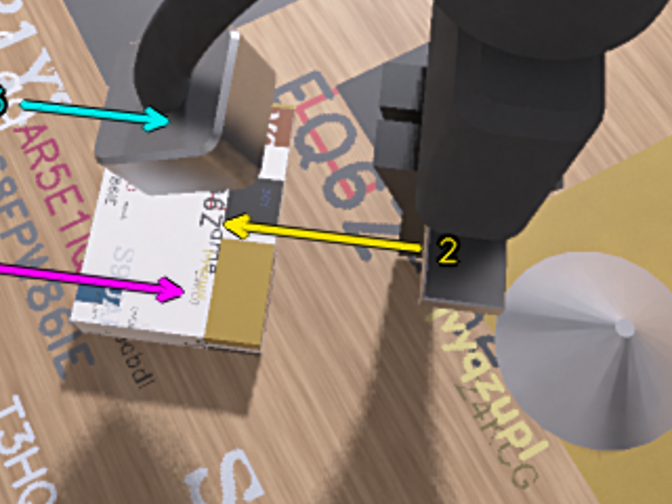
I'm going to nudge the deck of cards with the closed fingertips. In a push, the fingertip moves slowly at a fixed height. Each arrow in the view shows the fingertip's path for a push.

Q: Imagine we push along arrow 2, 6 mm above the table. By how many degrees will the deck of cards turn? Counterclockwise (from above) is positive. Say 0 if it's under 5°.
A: 0
